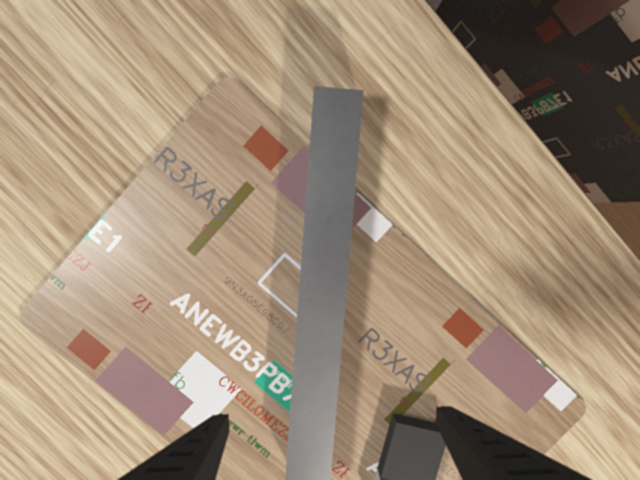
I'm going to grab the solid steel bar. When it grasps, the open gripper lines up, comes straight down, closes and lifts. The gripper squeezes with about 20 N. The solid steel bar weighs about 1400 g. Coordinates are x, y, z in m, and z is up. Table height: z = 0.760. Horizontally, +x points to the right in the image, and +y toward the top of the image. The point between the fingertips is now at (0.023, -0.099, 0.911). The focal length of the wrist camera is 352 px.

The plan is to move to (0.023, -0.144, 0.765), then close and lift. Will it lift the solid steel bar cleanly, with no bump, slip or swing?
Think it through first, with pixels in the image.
Open fingertips: (278, 358) and (362, 355)
Their height above the table: 0.005 m
Way in: clear.
The fingers overlap it by 0.016 m from their tips.
Width at the pads: 0.032 m
Once gripped, the pads press on it about 5° from head-on.
Weight: about 1400 g
Center of mass: (321, 293), 0.048 m horizontally from the middle of where it's gripped
That's more twist than the pads can resist.
Answer: No.

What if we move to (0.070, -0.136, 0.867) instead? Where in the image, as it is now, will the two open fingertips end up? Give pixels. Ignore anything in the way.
(365, 441) and (505, 435)

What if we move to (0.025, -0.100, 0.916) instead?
(231, 439) and (447, 431)
